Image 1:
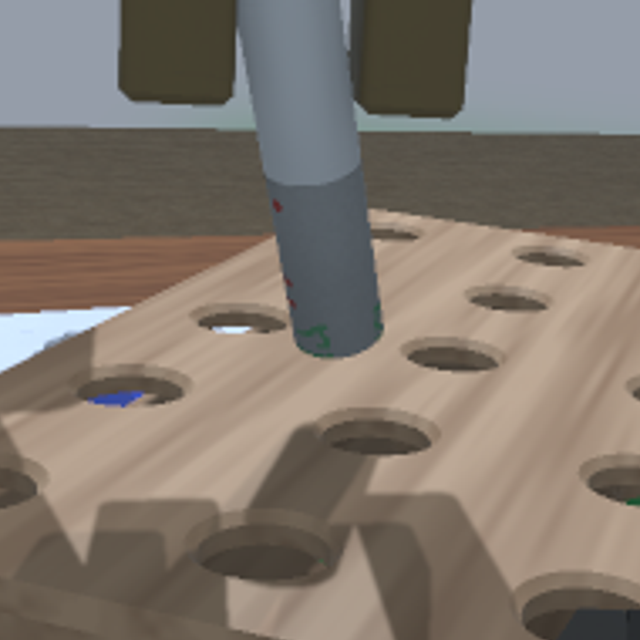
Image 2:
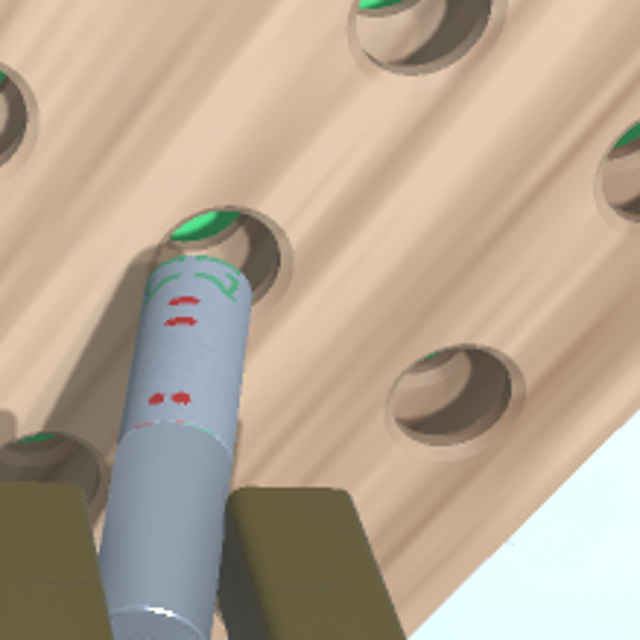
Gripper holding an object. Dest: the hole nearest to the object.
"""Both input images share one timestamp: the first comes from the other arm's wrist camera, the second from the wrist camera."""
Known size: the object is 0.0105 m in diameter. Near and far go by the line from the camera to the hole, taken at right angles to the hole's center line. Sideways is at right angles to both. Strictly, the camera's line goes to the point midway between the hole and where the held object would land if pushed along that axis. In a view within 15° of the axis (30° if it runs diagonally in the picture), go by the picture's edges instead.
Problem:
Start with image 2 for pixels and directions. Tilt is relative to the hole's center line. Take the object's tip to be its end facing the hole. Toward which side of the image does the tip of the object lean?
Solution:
Right
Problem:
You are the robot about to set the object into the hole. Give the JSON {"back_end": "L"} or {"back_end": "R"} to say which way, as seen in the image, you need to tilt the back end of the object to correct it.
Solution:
{"back_end": "R"}
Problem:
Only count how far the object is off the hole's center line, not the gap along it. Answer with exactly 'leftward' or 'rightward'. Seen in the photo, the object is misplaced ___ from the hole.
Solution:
leftward
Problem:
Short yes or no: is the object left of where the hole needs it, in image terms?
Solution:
Yes
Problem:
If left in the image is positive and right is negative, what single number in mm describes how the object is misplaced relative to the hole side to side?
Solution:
+3 mm
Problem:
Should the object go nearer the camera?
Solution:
No
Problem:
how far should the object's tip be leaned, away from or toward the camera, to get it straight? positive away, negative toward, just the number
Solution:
+8.1°
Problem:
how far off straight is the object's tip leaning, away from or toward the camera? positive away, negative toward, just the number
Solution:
-8.1°
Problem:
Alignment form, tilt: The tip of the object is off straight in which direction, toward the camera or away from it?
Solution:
The tip is off straight by 8.1° toward the camera.
